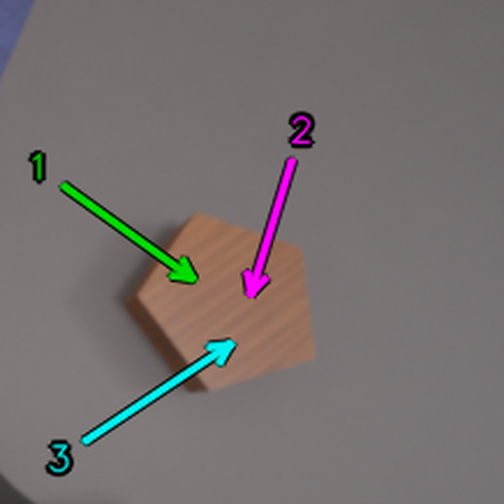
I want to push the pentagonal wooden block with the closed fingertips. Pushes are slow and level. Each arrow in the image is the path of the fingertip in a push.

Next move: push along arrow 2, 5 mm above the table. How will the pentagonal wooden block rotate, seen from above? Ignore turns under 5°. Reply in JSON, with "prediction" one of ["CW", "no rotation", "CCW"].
{"prediction": "CW"}
